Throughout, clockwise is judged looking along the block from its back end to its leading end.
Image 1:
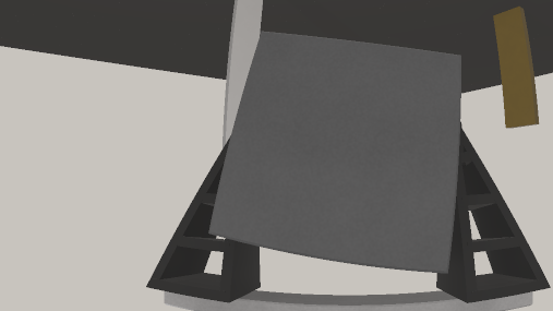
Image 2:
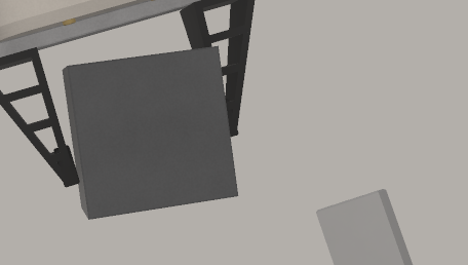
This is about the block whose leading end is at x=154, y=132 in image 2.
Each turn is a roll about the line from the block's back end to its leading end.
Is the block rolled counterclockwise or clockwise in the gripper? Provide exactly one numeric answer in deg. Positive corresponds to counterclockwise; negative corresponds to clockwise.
9
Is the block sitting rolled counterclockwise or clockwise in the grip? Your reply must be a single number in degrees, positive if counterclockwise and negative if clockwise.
9
